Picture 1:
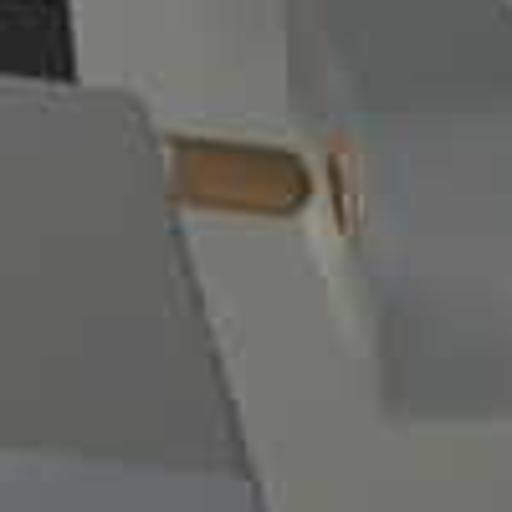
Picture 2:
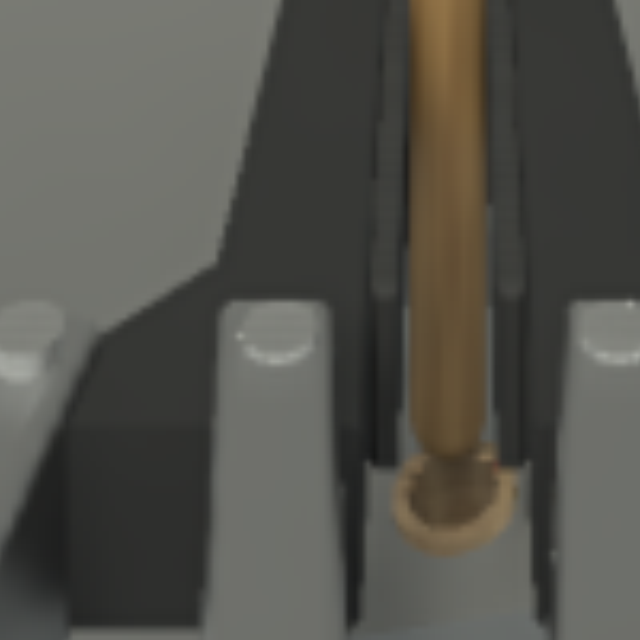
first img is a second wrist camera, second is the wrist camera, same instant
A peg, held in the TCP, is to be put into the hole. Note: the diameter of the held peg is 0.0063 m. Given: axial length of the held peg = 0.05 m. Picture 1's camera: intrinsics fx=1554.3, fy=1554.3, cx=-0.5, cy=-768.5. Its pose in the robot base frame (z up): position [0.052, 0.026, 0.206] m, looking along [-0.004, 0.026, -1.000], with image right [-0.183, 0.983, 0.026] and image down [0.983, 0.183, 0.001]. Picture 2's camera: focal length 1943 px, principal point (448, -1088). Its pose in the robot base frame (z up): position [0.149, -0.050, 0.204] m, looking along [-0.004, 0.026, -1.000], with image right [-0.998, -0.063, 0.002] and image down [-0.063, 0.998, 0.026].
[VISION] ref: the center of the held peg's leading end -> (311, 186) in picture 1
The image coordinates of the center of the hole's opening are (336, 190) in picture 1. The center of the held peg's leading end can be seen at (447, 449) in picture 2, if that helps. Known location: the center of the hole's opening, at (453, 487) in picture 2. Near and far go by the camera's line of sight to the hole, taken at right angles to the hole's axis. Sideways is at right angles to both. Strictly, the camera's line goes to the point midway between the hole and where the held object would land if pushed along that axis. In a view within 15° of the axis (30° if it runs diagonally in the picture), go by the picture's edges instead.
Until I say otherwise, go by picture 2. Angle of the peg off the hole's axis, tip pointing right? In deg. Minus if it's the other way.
-9

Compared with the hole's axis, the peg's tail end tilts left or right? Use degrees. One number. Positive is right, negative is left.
9

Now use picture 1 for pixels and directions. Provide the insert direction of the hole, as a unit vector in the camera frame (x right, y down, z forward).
[1.00, -0.04, 0.03]

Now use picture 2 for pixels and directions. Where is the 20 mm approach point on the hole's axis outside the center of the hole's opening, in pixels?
(414, 248)

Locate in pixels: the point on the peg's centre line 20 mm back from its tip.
(447, 203)

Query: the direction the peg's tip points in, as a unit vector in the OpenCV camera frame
[0.00, 1.00, 0.00]

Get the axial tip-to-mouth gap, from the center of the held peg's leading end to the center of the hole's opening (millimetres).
2.4 mm

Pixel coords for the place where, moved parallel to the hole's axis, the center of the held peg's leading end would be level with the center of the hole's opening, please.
(452, 477)

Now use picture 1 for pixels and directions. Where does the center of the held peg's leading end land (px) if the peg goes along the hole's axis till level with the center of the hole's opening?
(334, 185)
